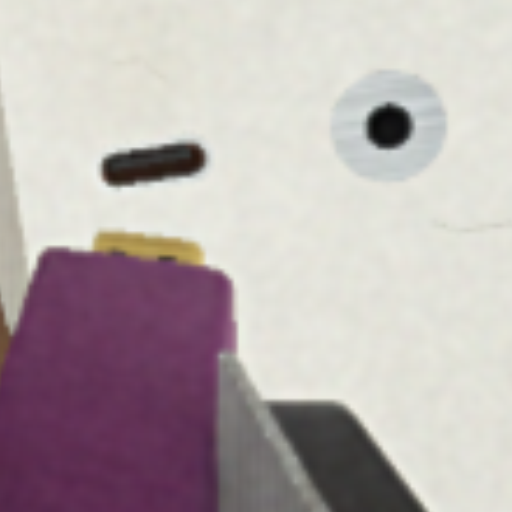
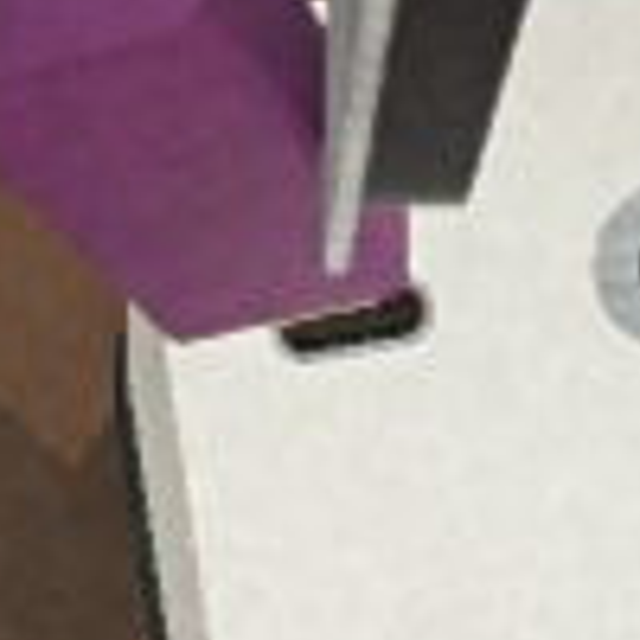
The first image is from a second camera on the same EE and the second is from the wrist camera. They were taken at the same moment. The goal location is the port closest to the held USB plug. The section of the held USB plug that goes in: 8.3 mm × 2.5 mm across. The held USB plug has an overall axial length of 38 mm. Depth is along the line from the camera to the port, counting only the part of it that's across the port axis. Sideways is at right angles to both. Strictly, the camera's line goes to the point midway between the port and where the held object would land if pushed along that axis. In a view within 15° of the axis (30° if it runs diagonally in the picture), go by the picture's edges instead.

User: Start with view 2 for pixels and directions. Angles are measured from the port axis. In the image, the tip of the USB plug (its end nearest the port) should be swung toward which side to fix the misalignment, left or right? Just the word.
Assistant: left
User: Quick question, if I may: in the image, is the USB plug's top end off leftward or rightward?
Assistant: It is off 20° leftward.
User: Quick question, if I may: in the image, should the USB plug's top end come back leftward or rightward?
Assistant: It should come back 20° rightward.
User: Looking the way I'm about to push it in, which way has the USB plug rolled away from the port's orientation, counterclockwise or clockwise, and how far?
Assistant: Clockwise, 5°.
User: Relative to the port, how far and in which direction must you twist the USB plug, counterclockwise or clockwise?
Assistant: Twist it 5° counterclockwise.
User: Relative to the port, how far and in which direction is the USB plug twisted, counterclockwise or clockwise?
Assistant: It's twisted 5° clockwise.
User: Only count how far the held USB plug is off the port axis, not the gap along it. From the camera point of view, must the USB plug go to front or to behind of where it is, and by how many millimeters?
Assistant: To behind, 2.6 mm
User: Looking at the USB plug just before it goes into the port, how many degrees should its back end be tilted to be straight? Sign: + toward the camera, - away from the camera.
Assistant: -8°
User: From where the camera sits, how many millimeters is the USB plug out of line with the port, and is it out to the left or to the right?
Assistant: 2.1 mm, to the left
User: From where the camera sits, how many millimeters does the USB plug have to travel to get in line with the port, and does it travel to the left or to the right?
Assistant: 2.1 mm, to the right
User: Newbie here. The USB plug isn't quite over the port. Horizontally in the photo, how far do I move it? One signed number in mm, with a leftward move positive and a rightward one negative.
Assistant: -2.1 mm
